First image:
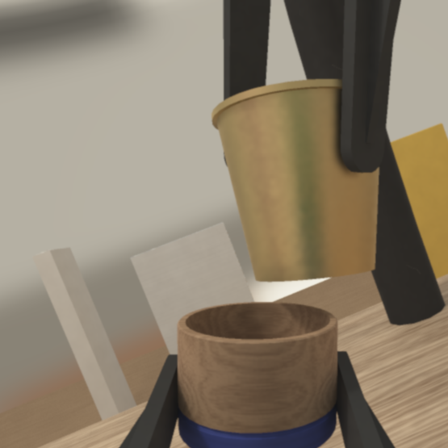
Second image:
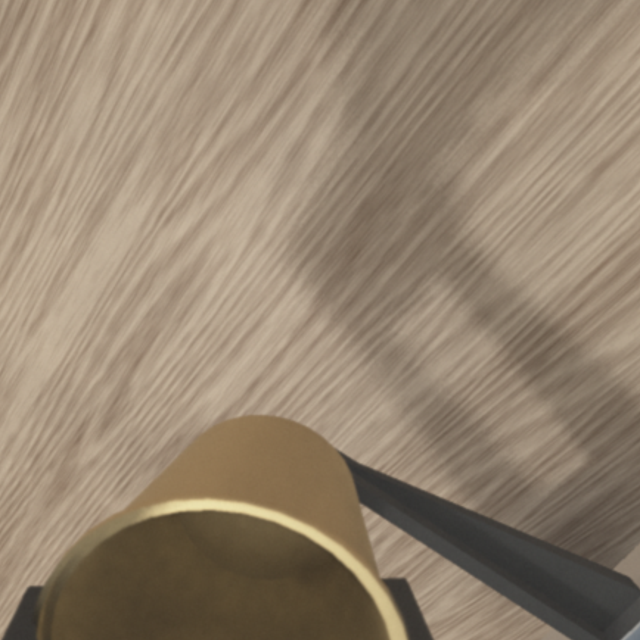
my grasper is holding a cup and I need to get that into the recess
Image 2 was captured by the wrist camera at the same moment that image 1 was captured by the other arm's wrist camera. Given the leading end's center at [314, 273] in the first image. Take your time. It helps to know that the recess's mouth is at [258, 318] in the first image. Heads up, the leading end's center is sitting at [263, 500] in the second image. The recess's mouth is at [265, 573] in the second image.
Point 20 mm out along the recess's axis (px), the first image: [258, 250]
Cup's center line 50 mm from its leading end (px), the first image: [299, 123]
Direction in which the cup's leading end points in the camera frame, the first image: [0.10, 0.99, -0.01]
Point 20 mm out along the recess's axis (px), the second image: [266, 624]
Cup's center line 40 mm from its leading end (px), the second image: [232, 615]
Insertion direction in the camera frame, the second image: [-0.03, -0.28, 0.96]
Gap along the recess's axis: 10.8 mm
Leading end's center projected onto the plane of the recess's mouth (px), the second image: [263, 479]
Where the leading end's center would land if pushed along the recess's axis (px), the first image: [314, 305]
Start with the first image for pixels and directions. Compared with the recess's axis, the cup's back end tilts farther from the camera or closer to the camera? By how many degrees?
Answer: Farther, 4°
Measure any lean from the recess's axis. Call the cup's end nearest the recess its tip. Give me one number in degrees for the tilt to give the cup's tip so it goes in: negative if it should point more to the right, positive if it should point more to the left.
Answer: +6°
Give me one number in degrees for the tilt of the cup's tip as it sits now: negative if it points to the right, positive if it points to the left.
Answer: -6°
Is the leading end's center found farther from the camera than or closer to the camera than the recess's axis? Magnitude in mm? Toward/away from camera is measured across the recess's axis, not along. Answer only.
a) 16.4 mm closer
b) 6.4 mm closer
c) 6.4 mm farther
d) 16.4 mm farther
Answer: d
